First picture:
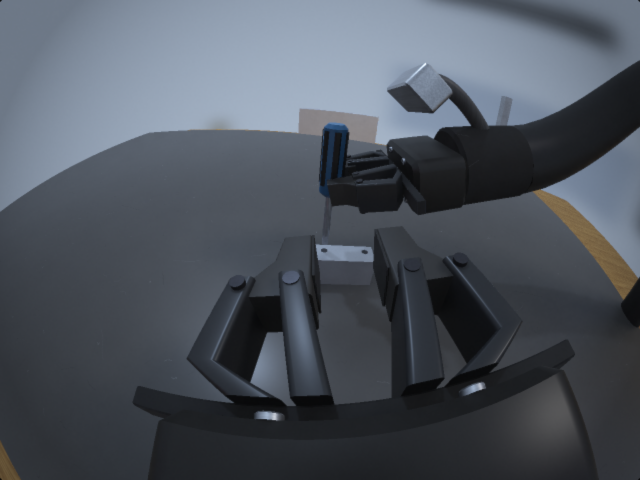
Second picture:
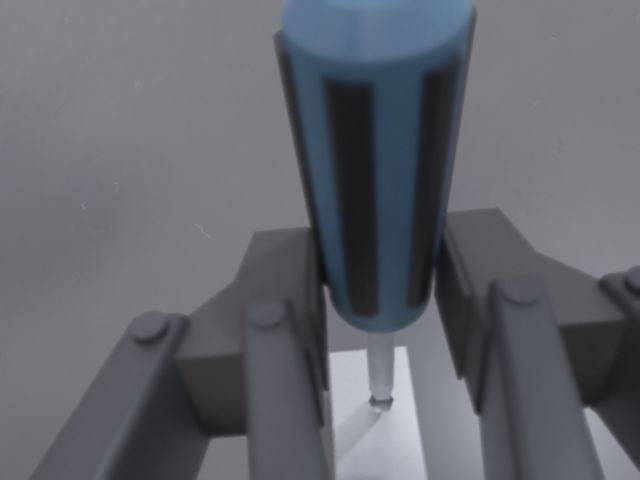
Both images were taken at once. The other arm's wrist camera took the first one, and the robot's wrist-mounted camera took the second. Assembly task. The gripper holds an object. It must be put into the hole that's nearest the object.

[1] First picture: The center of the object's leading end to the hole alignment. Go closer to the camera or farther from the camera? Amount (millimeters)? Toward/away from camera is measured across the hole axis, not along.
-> 0.1 mm closer
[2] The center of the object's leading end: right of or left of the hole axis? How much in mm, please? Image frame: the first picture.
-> 0.0 mm
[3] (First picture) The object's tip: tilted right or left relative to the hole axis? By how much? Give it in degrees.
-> 0.3 degrees left
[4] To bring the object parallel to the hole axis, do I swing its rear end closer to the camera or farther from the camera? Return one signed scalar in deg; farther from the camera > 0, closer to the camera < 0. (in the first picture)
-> 0.0
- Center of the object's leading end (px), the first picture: [324, 243]
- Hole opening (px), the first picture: [324, 250]
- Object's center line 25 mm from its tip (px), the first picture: [327, 220]
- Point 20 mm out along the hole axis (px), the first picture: [325, 232]
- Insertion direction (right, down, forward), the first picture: [-0.07, 0.81, 0.58]
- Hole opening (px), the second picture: [381, 400]
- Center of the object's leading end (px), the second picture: [381, 389]
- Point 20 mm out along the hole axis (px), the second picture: [380, 372]
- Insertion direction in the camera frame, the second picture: [0.10, 0.60, 0.80]
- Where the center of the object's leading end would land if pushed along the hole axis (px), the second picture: [381, 400]
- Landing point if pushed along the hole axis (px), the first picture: [324, 250]
